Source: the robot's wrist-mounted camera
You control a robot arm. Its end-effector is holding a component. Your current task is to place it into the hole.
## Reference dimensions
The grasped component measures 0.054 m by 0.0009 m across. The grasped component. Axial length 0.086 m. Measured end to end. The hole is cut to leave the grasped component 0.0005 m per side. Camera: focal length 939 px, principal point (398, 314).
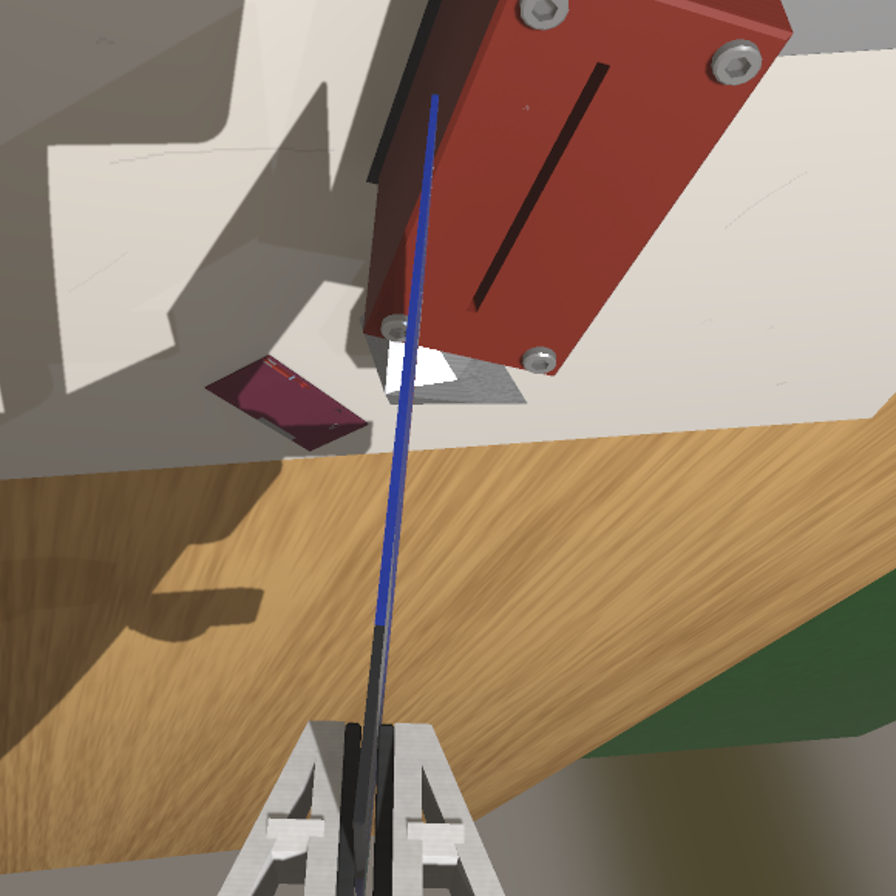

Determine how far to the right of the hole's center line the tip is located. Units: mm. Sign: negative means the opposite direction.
-16.2

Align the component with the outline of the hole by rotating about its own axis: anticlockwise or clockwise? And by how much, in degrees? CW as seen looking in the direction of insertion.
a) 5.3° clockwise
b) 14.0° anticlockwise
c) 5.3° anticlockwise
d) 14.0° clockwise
d

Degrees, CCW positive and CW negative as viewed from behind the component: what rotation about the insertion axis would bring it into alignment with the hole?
-14.0°

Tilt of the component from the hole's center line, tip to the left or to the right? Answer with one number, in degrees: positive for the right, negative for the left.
2.3

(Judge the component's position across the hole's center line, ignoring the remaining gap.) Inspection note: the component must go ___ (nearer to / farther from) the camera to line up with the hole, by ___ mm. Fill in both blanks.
Farther from, 1.7 mm

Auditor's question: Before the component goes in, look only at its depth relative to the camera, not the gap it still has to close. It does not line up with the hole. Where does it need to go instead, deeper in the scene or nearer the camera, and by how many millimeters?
Deeper in the scene, 1.7 mm

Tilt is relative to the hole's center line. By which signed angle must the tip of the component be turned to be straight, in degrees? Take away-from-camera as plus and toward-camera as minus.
+2.5°

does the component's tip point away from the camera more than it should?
no

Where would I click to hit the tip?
(424, 233)

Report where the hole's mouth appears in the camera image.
(528, 204)

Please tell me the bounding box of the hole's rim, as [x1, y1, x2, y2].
[466, 64, 609, 312]

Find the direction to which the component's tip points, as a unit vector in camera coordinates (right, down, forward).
[0.09, -0.78, 0.62]

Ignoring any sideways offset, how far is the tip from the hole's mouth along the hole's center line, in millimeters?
8.1 mm

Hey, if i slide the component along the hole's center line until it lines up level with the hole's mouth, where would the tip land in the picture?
(426, 198)

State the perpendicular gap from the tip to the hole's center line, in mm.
16.3
